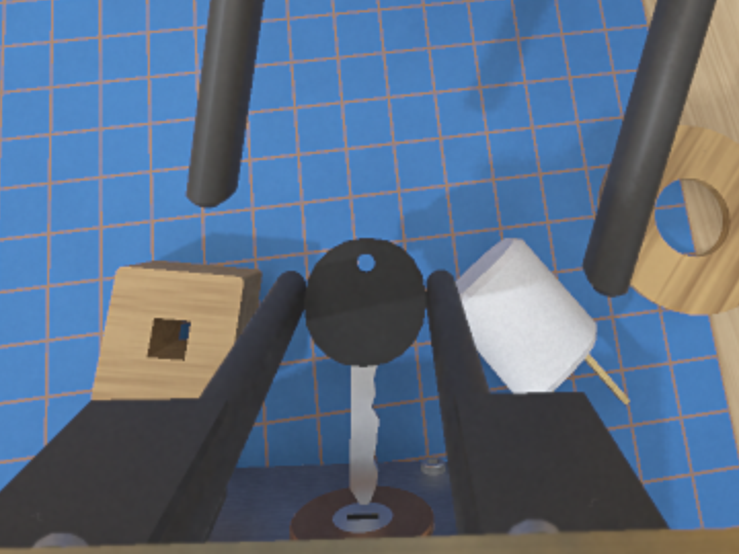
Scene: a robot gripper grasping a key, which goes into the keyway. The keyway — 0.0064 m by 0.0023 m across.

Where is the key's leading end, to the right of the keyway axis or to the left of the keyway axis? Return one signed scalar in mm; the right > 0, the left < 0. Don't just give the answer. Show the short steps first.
Tip at [364, 502], keyway at [362, 516]
Gap along the axis ≈ 1.2 mm
Pushed straight in, it lands at [364, 508]
Its miss has a component of 1.8 px to the right
Scale that way ≈ 4.91 px/mm
Offset = 1.8 / 4.91 = 0.4 mm
Final answer: +0.4
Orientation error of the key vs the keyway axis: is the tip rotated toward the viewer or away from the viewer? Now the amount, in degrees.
0°
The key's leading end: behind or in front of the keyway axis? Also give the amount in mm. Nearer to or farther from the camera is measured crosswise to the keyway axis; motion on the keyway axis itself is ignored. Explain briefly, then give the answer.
Tip at [364, 502], keyway at [362, 516]
Gap along the axis ≈ 1.2 mm
Pushed straight in, it lands at [364, 508]
Its miss has a component of 8.0 px away from the viewer
Scale that way ≈ 2.4 px/mm
Offset = 8.0 / 2.4 = 3.3 mm
Final answer: 3.3 mm behind
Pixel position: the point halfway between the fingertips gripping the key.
[366, 291]
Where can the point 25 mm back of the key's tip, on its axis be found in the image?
[365, 372]
